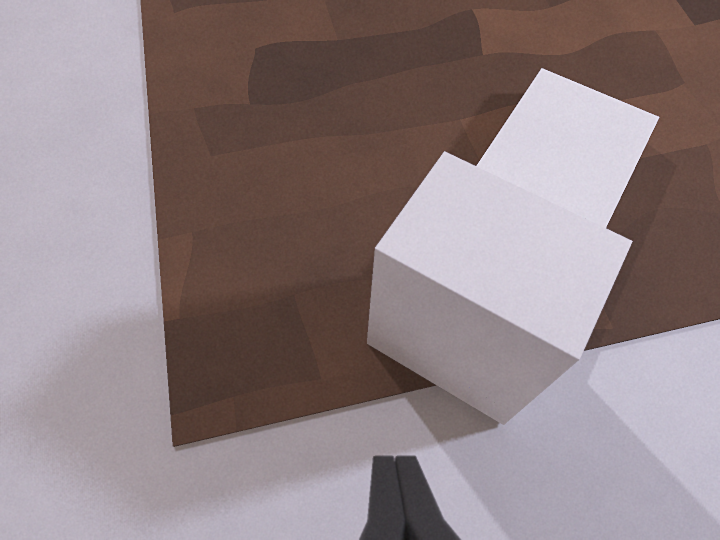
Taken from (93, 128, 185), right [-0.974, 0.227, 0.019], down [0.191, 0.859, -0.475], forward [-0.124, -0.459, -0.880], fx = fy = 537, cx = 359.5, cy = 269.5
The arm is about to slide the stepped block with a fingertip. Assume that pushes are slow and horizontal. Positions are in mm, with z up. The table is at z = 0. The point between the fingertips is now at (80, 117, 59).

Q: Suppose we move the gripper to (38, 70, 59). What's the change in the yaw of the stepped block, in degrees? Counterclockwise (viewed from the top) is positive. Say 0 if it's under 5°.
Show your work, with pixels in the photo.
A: The push goes from (394, 491) to (499, 268).
In the photo, it goes mostly up.
The center of mass is at (507, 249). Projected to the push's height, it's at (540, 186).
The push's line passes through the center of mass.
Pushing up, through the center of mass, slides it with almost no turn.
Answer: 0
